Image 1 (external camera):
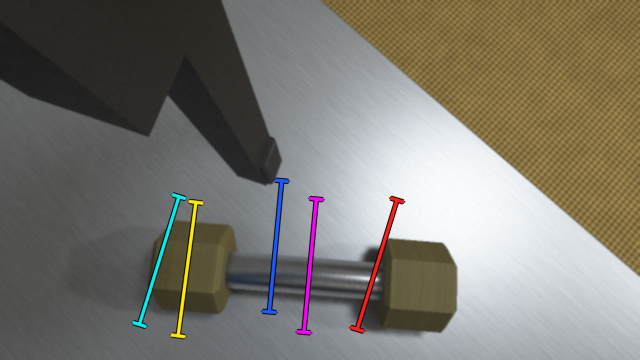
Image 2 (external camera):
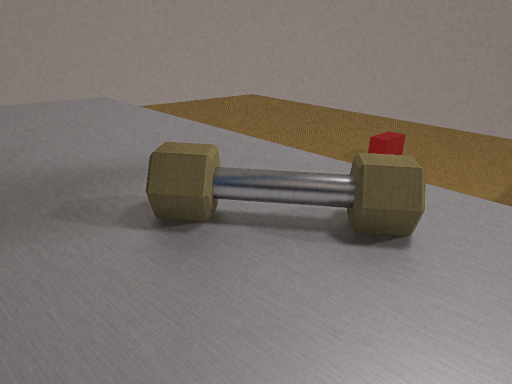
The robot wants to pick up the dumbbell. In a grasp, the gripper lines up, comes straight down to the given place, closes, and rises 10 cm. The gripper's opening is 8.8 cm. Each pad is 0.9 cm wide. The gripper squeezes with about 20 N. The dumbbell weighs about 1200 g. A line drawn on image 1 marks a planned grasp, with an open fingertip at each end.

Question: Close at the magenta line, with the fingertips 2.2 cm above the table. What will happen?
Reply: It's held firmly, and lifts cleanly.
